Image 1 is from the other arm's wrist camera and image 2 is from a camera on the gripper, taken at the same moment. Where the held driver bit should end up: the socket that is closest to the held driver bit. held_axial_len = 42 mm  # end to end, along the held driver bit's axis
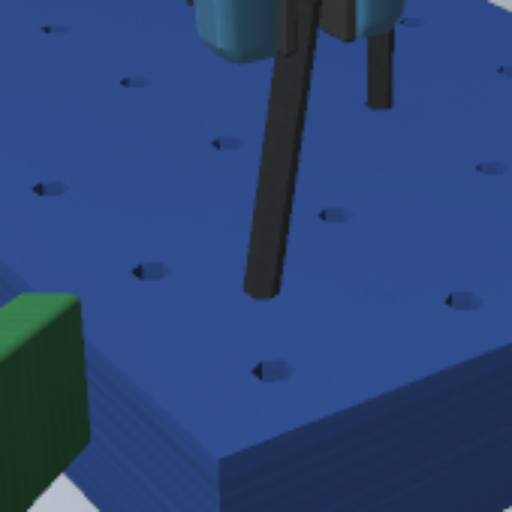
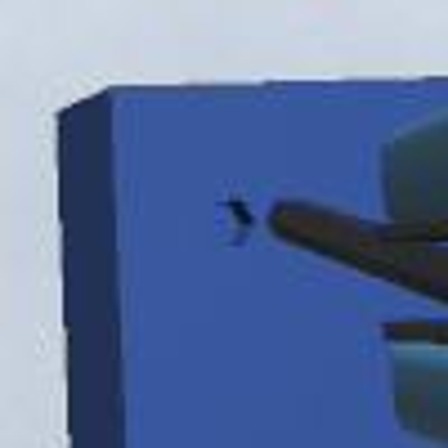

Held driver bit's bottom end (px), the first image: (261, 293)
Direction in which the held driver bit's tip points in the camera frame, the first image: [-0.20, 0.92, 0.35]
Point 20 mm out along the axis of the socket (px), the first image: (270, 193)
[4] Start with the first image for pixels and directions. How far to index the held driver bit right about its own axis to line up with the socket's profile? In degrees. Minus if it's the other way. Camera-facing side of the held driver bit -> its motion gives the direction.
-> 0
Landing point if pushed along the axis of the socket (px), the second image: (254, 222)
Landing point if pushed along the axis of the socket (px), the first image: (262, 362)
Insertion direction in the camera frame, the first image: [-0.07, 0.89, 0.45]
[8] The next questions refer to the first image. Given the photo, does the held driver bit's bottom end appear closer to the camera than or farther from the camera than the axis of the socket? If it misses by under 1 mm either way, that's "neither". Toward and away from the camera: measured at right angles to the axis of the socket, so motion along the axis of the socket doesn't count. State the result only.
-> Farther
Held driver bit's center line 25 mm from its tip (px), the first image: (294, 53)
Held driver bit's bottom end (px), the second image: (286, 217)
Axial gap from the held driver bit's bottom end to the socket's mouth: 8.1 mm
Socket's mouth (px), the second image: (230, 223)
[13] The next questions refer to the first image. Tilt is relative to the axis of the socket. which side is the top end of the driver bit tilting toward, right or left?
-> right
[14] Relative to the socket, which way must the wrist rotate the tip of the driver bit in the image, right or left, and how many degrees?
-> Right, 8 degrees
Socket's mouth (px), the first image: (273, 371)
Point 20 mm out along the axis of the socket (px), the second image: (312, 212)
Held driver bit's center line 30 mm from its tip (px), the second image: (438, 271)
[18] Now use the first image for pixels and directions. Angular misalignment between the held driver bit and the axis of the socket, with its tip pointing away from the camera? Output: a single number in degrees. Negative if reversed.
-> -4
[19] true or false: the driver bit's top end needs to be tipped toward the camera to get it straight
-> true
